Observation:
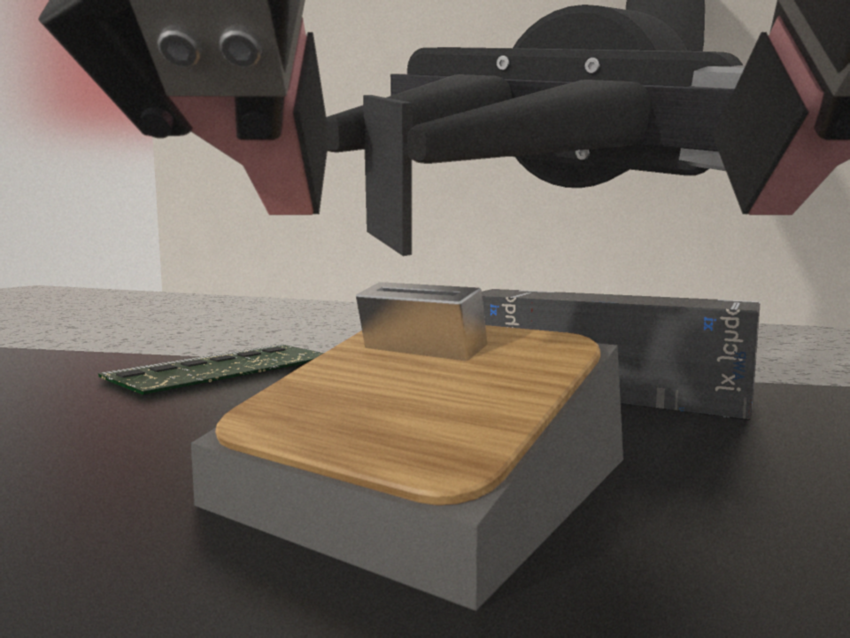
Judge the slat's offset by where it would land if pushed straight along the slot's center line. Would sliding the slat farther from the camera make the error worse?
Yes

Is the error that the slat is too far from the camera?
Yes

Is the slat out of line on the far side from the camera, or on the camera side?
On the far side from the camera, 7.1 mm.

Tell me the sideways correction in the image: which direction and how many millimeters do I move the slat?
Right, 5.4 mm

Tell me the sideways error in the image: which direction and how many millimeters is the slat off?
Left, 5.4 mm

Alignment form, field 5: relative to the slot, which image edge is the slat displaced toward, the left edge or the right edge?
Left edge

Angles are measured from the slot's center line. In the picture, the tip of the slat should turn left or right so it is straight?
right

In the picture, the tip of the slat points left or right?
left

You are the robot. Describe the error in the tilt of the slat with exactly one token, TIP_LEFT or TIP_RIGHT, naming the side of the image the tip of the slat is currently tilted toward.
TIP_LEFT

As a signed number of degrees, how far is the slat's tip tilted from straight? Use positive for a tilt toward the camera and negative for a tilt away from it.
-4.4°
